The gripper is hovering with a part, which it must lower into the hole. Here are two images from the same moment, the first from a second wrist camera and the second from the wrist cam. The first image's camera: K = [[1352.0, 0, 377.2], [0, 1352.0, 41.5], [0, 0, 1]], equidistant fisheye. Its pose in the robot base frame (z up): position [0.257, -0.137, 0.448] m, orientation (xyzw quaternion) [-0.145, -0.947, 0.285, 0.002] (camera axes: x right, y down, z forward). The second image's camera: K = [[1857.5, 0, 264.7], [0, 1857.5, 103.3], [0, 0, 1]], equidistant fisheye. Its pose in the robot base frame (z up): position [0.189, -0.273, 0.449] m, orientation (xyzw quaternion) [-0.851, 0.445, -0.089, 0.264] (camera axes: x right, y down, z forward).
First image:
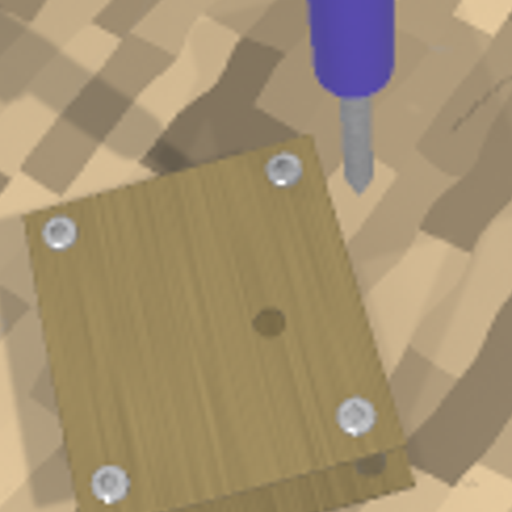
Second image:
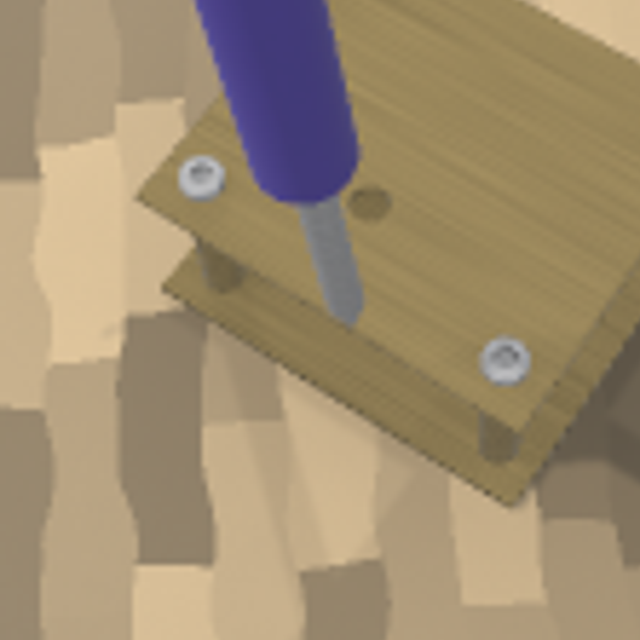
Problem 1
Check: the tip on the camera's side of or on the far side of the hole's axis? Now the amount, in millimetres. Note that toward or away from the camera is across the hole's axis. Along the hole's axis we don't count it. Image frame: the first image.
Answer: Far side, 10.0 mm

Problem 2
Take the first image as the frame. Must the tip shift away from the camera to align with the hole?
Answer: No

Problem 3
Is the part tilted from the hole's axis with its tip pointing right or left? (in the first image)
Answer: Left

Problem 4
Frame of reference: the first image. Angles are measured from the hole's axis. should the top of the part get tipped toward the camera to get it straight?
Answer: no

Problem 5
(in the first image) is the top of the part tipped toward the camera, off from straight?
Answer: yes

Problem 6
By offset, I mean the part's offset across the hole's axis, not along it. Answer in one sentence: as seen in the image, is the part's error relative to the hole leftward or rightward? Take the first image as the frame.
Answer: Its error is rightward.

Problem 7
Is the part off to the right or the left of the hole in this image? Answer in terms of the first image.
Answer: The right
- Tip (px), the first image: [359, 193]
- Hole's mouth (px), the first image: [269, 322]
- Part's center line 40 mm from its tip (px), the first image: [352, 41]
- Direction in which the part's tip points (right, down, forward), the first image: [0.01, 0.52, 0.85]
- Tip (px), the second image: [351, 324]
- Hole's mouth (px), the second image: [370, 204]
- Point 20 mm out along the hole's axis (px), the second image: [363, 108]
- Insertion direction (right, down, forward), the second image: [0.08, 0.53, 0.85]
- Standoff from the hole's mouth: 11.4 mm
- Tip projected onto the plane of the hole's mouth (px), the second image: [356, 370]
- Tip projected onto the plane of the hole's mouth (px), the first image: [366, 228]
